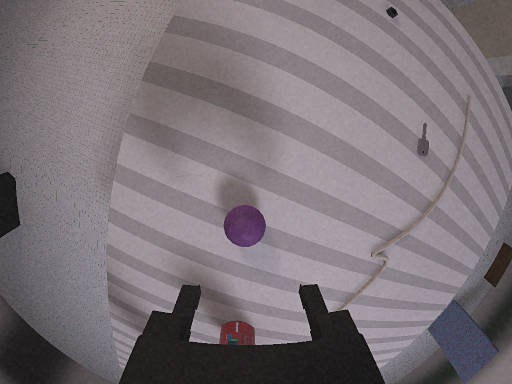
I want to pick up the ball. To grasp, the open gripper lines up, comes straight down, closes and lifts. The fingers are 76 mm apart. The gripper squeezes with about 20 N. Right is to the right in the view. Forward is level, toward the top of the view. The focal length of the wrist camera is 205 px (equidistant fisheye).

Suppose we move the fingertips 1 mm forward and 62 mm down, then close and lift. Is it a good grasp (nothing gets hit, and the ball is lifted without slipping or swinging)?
No.

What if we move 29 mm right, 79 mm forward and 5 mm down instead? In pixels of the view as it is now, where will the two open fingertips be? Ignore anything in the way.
[232, 186] and [348, 187]

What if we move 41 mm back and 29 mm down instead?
[212, 297] and [288, 297]

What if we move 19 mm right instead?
[225, 289] and [322, 285]

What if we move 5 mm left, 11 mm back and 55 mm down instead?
[207, 259] and [282, 259]

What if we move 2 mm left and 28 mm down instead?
[204, 267] and [291, 267]

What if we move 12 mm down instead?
[203, 278] and [296, 278]
